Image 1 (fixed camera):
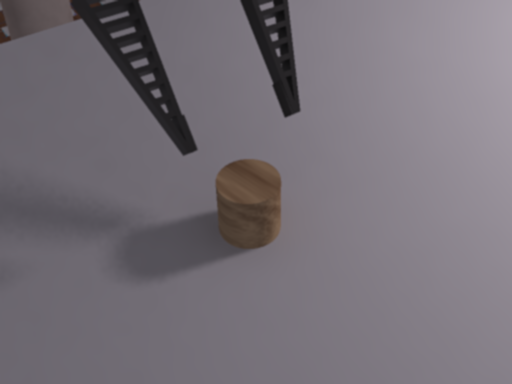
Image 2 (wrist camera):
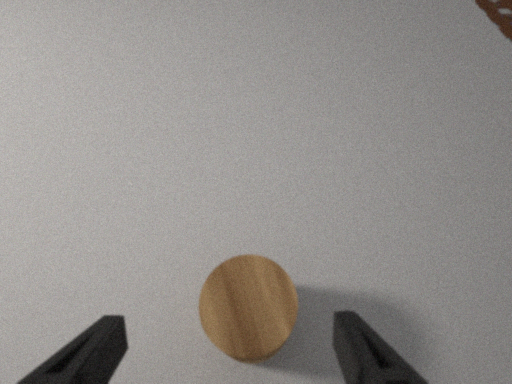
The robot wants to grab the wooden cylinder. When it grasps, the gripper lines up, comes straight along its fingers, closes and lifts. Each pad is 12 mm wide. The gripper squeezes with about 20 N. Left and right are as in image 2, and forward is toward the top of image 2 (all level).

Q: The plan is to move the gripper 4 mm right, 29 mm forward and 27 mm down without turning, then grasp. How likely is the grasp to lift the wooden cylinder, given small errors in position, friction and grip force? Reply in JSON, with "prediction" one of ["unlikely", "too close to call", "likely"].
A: {"prediction": "too close to call"}
